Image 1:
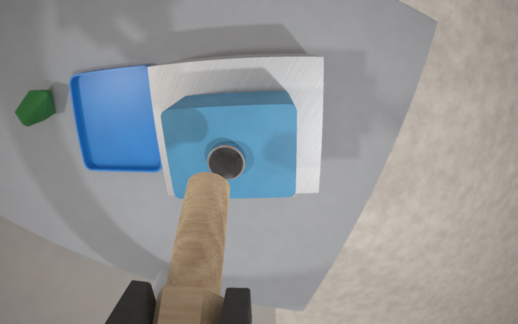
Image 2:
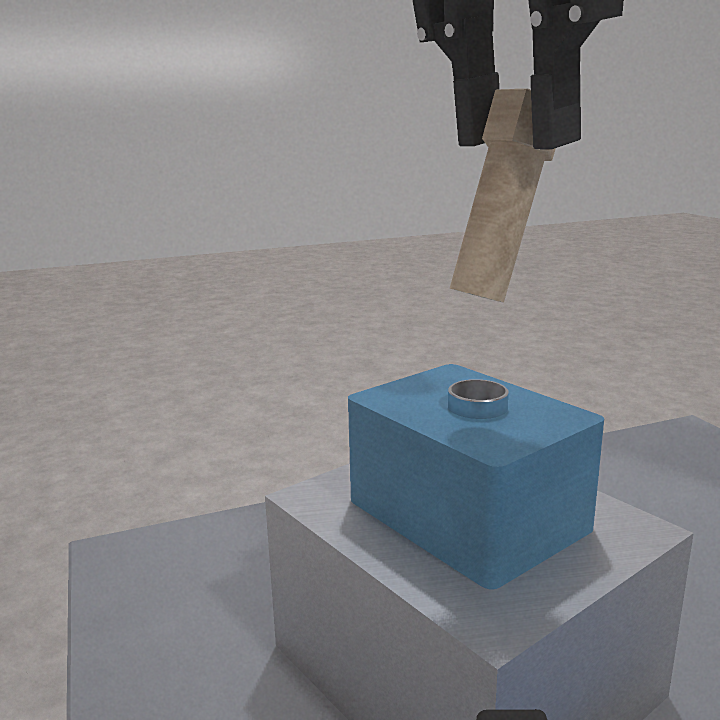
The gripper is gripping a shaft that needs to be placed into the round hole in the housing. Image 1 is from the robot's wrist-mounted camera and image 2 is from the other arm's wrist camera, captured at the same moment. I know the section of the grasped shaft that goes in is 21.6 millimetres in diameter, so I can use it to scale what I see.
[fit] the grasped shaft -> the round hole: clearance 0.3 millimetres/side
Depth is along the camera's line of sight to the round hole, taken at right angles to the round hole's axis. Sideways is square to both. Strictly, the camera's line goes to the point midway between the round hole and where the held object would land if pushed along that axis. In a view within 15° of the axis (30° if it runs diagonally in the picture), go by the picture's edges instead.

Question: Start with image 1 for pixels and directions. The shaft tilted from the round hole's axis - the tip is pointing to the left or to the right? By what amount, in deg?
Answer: Left, 7°
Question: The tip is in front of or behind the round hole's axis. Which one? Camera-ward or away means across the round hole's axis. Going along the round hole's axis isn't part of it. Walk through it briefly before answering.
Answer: Image 1: tip at [208, 187], round hole at [225, 163]
Image 2: tip at [476, 295], round hole at [478, 389]
Let g be the gap along the axis, d the offset away from image 1's camera, and s the offset to the right in image 1
s ≈ -4.9 mm
In image 1 it looks 13.7 mm out along the axis: 0.43 g + 0.9 d + 0.03 s = 13.7
In image 2 it looks 36.3 mm out along the axis: 0.93 g + 0.16 d + 0.33 s = 36.3
Solving: g = 41.5 mm, d = -4.5 mm
Answer: In front
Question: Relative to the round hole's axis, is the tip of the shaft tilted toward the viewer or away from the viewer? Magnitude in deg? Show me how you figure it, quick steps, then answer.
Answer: If it were straight, the shaft would be seen about 31° from end-on
It's seen about 50° from end-on
Its back end leans 50 - 31 = 19° away from the viewer, so its tip points toward the viewer
Answer: Toward, 19°
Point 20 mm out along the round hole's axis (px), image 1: [221, 177]
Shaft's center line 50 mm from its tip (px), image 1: [194, 282]
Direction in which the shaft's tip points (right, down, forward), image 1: [0.01, -0.70, 0.72]
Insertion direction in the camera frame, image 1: [0.02, -0.41, 0.91]
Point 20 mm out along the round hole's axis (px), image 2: [479, 343]
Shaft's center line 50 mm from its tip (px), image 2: [512, 167]
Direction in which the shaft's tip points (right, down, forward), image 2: [-0.25, 0.96, 0.11]
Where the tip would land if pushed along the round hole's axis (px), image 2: [473, 395]
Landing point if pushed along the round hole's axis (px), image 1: [220, 154]
